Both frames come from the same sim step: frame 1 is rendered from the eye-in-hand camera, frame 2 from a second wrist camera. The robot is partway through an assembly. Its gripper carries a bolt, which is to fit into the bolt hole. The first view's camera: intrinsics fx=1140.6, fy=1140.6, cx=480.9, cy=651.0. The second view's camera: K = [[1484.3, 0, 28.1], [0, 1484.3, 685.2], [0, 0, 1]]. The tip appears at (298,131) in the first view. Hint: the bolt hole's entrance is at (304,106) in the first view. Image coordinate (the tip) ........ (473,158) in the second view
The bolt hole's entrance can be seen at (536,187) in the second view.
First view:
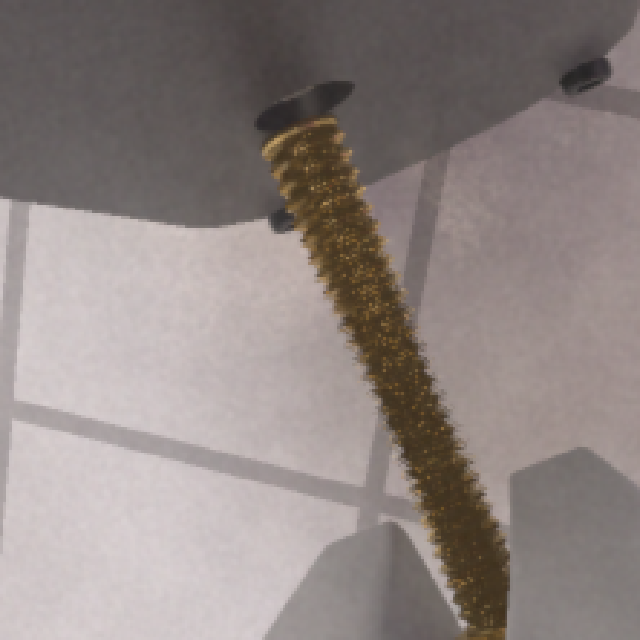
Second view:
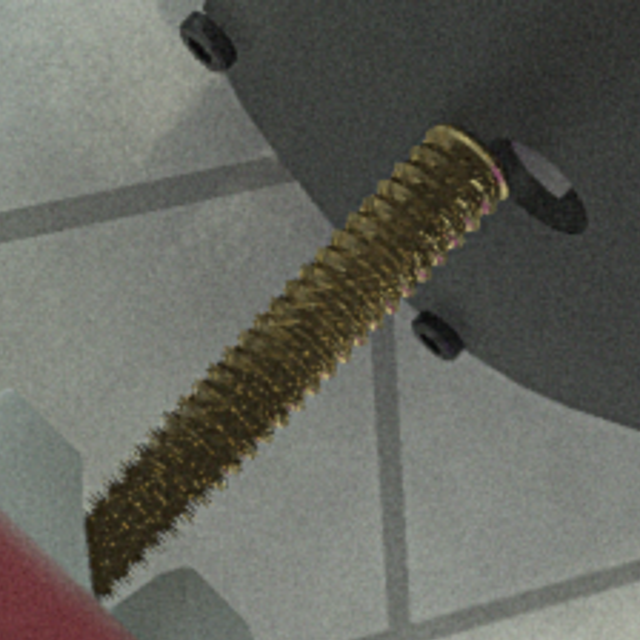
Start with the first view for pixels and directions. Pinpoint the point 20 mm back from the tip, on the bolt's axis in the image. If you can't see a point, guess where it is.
(410,402)
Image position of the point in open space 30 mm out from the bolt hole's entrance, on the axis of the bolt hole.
(473,527)
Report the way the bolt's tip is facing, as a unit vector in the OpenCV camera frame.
[-0.38, -0.90, -0.22]
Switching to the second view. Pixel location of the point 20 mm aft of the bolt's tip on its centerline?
(226,417)
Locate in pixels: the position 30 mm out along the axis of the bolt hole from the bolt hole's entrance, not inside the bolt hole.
(158,584)
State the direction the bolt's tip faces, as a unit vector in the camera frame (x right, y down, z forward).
[0.69, -0.72, -0.09]
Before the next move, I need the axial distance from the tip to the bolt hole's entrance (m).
0.0002
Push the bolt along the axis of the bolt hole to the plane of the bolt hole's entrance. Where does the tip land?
(476,155)
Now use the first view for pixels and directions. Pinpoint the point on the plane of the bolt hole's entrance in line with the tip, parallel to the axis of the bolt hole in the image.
(296,128)
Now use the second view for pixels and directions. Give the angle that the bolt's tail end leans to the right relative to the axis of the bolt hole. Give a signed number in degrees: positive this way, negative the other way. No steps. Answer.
0
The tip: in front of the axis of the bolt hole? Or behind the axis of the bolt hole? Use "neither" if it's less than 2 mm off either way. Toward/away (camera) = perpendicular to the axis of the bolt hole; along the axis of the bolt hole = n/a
behind
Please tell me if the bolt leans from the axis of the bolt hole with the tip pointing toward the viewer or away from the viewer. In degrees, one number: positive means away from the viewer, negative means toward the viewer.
-1
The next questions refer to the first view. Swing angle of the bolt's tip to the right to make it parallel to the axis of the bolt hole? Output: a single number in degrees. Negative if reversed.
0
